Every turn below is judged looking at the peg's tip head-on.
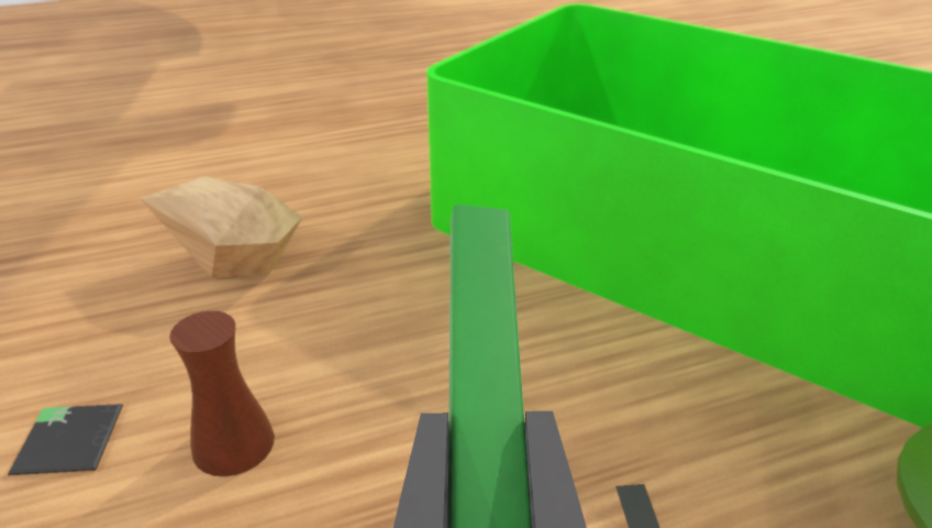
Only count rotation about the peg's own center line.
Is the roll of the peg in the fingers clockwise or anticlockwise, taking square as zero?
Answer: Anticlockwise
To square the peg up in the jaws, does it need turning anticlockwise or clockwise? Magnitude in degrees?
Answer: Clockwise, 11 degrees
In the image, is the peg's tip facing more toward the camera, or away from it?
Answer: Away
